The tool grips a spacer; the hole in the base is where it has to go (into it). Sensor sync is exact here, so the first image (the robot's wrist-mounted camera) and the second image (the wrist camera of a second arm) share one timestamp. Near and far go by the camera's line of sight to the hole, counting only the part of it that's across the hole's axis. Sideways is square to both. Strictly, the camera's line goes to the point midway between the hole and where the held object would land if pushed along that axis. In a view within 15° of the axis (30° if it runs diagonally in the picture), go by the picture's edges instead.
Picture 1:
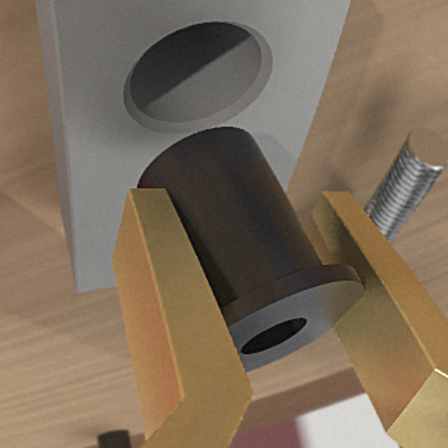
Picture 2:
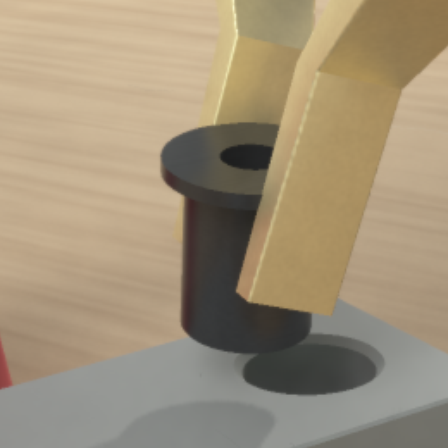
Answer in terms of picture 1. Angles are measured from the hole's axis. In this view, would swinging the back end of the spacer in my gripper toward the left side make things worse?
No
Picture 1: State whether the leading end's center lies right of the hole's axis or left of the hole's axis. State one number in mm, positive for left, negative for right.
4.4
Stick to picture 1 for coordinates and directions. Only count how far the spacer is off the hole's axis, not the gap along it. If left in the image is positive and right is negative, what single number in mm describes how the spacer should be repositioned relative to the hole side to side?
-4.4 mm
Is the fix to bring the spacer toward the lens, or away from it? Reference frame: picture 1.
Toward the lens, 7.3 mm.
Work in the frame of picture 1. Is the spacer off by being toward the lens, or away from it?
Away from the lens, 7.3 mm.
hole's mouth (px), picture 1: (199, 82)
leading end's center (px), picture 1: (197, 172)
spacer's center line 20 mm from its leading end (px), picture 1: (263, 312)
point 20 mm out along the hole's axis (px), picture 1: (254, 220)
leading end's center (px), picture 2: (245, 321)
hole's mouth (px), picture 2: (308, 363)
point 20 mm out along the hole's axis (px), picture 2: (304, 219)
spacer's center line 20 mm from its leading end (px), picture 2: (251, 179)
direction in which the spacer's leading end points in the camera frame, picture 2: [0.00, 0.90, 0.44]
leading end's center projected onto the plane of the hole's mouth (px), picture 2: (247, 374)
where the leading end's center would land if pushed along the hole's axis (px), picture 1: (181, 127)
